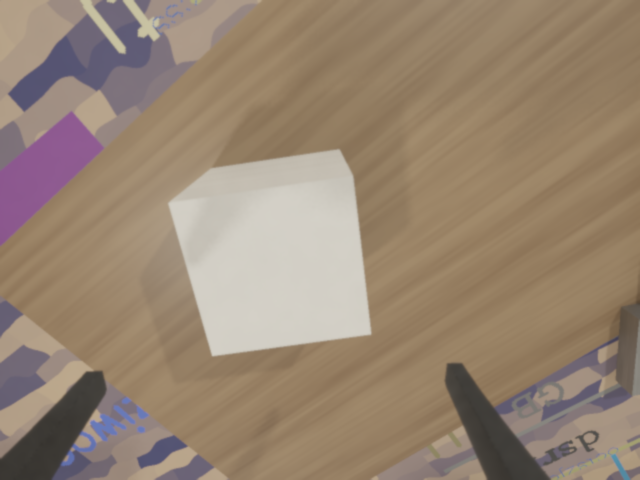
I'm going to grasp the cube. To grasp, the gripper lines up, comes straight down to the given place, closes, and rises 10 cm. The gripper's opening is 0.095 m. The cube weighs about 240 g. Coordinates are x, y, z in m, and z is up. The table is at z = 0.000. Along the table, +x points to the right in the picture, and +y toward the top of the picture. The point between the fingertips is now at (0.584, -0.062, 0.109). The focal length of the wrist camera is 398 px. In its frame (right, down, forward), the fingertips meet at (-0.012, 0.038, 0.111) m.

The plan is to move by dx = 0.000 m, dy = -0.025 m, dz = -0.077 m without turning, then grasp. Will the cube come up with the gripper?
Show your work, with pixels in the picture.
Open fingertips: (191, 312) and (387, 308)
Their height above the table: 0.031 m
Way in: clear.
The fingers overlap it by 0.033 m from their tips.
They meet a corner or a slope.
That's too steep for friction to hold.
Answer: No.

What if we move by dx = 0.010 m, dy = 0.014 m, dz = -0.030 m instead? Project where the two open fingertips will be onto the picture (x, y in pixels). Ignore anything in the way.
(171, 285) and (451, 280)

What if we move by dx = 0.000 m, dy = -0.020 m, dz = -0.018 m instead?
(142, 392) and (421, 385)

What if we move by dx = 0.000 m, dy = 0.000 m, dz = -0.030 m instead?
(146, 321) and (418, 316)
